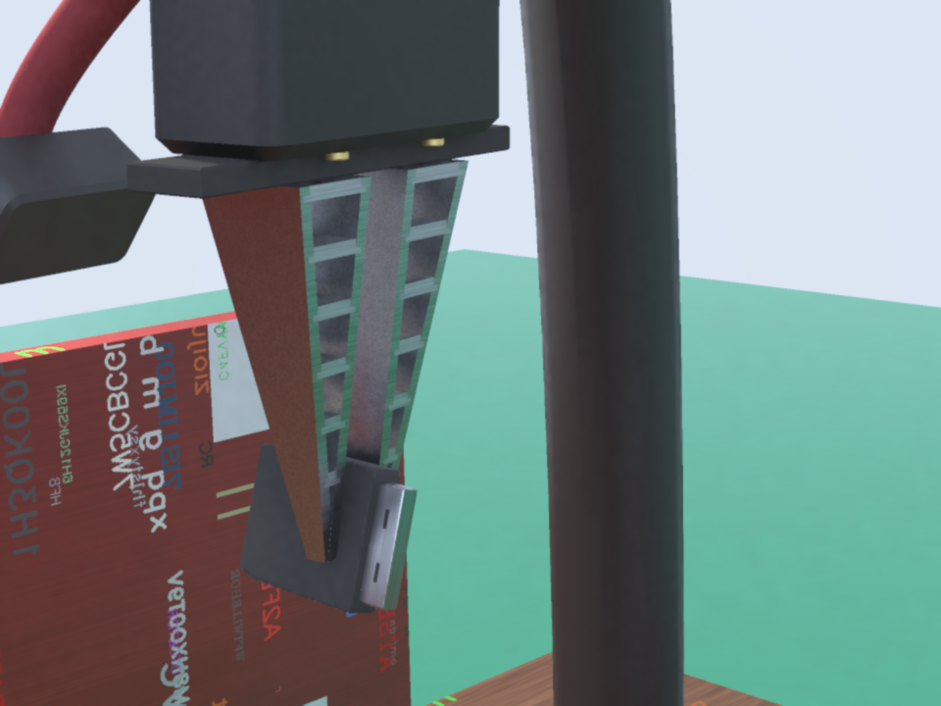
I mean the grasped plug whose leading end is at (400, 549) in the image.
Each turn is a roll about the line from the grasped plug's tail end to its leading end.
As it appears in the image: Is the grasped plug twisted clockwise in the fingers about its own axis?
yes
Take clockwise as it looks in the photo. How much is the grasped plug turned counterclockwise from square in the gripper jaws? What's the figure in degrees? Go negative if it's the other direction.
-15.3
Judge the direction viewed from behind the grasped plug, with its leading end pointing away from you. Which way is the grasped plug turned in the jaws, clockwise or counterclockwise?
counterclockwise
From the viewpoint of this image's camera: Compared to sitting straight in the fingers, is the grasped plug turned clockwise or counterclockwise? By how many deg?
clockwise, 15.3 degrees
